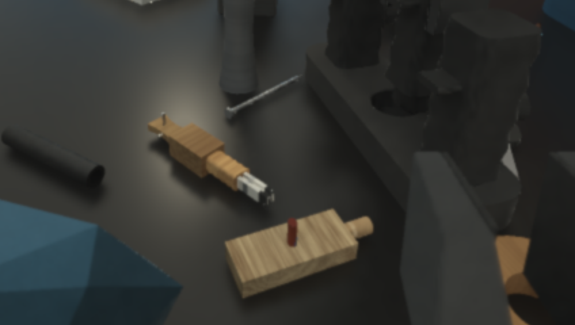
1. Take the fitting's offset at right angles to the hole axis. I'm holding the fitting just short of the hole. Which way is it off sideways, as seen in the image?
Right.
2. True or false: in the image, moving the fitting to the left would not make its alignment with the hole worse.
True
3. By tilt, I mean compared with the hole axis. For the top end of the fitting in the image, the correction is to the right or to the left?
left
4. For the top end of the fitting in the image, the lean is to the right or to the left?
right
